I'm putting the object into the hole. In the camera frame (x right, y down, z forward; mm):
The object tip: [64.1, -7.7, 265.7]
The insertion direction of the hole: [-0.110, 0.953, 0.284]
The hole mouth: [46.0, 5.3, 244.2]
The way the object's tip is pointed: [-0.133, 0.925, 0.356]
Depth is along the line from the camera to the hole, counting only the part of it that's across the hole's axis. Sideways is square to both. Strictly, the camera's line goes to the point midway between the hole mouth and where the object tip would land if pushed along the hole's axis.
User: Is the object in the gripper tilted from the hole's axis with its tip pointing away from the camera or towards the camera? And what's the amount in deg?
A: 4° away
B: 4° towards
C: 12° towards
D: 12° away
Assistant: A

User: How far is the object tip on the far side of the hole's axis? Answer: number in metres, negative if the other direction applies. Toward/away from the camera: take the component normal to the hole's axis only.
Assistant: 0.0278

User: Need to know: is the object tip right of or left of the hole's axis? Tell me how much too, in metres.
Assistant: right, 0.0107 m

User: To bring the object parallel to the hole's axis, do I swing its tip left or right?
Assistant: right
